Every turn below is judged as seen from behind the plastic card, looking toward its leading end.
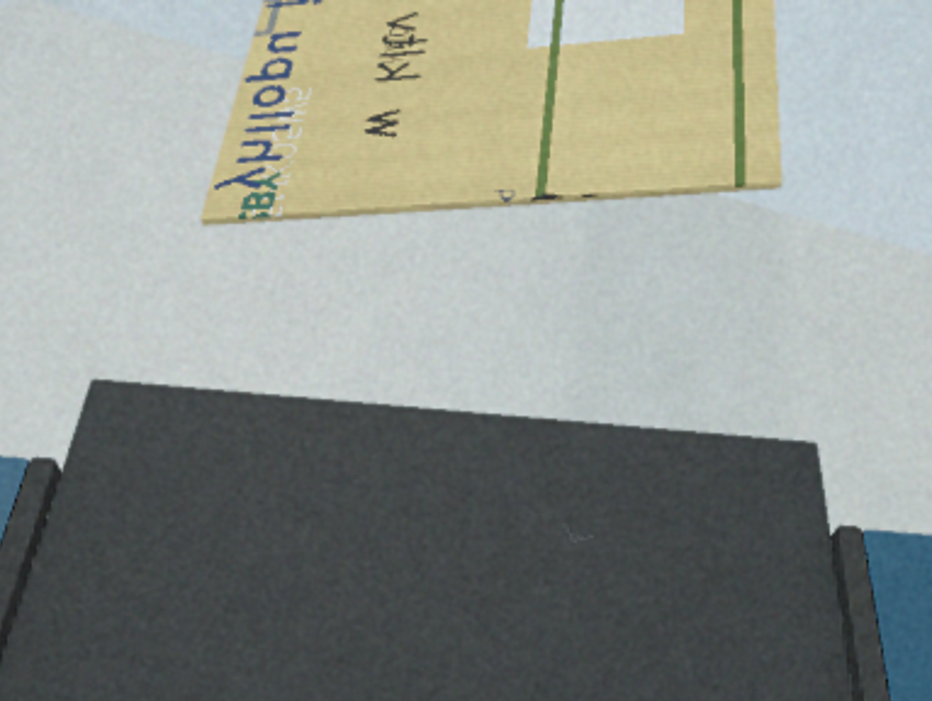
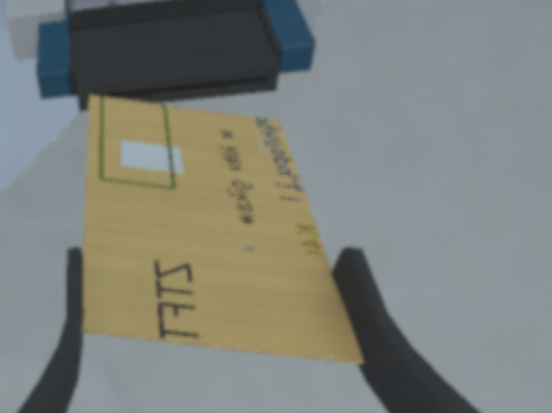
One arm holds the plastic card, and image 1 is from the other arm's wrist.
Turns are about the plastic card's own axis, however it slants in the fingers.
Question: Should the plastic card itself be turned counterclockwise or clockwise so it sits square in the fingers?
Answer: counterclockwise
